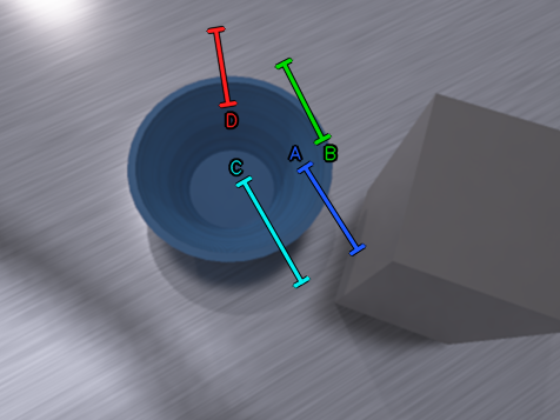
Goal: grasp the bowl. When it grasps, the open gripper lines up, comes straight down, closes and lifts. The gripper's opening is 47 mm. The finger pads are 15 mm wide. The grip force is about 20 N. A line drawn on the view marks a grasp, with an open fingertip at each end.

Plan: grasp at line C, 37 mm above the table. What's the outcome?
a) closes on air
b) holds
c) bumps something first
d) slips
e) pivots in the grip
a
